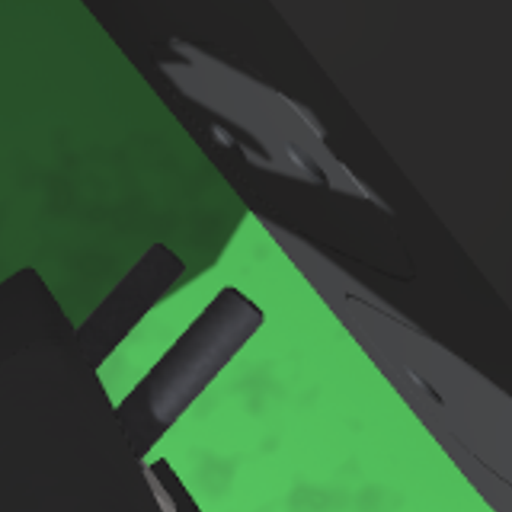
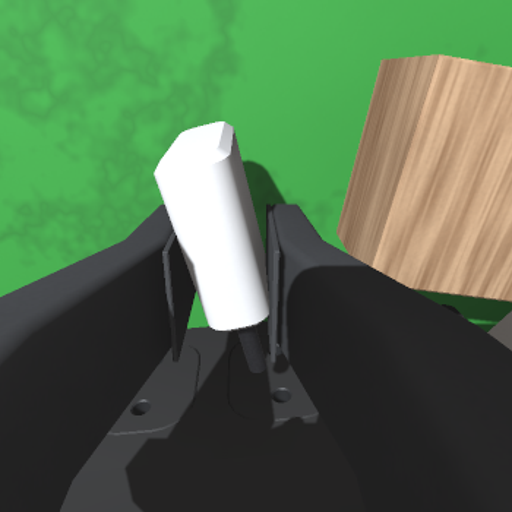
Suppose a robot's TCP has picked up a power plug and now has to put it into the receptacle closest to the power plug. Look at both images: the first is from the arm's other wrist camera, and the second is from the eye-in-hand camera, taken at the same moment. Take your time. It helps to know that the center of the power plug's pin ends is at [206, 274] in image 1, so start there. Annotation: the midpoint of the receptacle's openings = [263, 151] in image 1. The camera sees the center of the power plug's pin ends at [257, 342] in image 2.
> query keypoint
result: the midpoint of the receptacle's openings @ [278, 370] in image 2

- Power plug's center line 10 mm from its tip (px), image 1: [138, 349]
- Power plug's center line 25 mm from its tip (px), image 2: [233, 262]
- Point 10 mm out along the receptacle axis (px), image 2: [275, 342]
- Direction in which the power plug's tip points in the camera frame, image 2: [0.24, 0.85, 0.47]
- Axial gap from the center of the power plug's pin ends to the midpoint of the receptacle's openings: 13 mm
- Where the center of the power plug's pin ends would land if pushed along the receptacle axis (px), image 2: [261, 379]
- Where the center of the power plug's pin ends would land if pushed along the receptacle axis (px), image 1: [305, 192]
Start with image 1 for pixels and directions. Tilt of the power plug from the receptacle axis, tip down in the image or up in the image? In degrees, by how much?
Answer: 8.5° up
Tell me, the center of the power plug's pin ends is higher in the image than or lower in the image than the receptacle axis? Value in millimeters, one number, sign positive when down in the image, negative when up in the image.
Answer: +6
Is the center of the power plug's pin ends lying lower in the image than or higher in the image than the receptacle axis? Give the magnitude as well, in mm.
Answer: 6 mm lower
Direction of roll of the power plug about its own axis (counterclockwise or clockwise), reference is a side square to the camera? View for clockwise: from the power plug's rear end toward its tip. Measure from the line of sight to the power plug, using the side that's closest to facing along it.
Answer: Clockwise
